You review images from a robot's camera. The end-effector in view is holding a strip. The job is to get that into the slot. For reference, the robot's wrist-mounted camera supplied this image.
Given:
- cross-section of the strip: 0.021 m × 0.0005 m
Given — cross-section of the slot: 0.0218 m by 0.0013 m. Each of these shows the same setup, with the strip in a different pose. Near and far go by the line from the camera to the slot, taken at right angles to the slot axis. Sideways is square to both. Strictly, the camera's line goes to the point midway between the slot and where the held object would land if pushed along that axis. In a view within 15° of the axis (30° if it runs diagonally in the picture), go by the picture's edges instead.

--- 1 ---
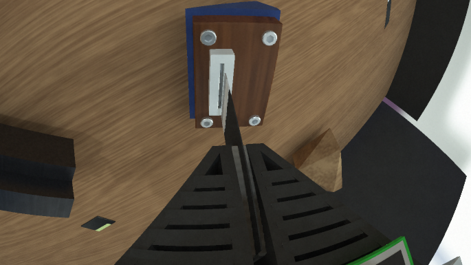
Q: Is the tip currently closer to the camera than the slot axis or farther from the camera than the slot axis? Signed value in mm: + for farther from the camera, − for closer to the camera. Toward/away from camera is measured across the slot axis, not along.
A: 0

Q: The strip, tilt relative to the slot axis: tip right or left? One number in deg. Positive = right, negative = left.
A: 0

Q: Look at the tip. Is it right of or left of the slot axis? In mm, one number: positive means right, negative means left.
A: 0

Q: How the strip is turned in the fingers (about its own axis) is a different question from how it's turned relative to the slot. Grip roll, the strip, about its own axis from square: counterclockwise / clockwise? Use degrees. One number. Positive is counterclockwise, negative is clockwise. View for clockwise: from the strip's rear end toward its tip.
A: 0

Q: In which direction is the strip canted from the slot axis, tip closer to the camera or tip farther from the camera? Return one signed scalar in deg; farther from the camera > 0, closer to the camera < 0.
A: 0

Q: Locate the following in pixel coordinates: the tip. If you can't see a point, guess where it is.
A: x=223, y=96

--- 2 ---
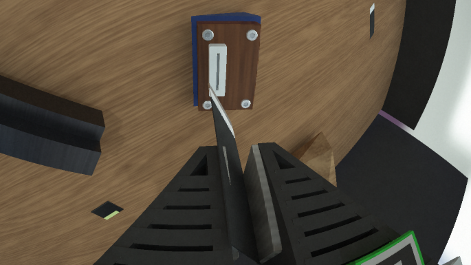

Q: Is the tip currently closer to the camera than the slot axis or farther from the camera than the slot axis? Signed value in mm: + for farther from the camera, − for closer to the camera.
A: -3

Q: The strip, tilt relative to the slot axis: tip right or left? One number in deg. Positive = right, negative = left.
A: 0

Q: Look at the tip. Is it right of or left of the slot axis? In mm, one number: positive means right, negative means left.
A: -2

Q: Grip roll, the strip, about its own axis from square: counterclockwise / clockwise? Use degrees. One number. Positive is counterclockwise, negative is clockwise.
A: 27

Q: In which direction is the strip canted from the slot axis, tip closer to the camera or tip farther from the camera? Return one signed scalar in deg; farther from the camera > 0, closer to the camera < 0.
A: 0

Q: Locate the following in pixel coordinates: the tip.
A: x=220, y=104

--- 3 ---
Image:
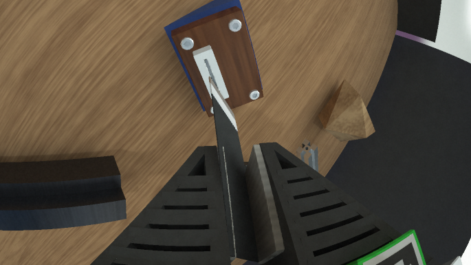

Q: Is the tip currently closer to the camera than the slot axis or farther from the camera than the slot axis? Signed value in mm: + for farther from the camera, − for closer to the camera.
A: -6

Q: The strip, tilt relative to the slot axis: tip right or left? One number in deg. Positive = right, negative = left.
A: 5

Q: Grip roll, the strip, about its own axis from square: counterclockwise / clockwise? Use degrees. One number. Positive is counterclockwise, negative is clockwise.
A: 30

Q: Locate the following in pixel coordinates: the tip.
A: x=222, y=96
